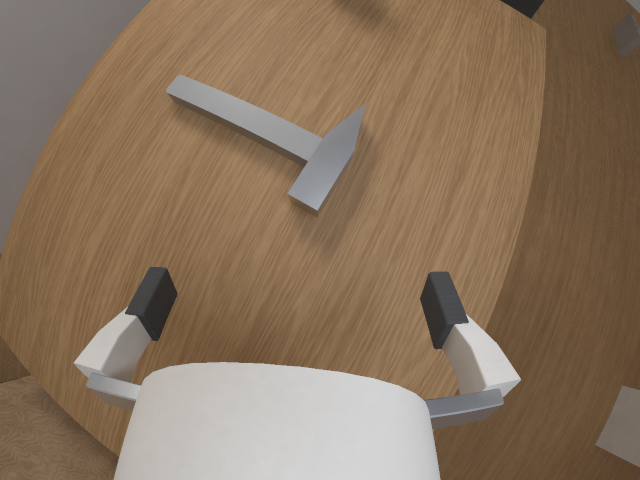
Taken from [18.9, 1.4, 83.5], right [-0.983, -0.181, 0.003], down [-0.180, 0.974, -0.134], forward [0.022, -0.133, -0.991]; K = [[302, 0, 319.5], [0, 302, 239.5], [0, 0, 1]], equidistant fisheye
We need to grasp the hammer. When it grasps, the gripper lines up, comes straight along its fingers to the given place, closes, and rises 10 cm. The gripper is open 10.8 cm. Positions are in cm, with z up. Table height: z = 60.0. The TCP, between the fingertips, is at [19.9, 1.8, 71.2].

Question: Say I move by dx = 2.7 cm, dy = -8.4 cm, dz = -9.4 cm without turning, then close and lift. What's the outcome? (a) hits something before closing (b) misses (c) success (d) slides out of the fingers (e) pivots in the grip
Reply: c
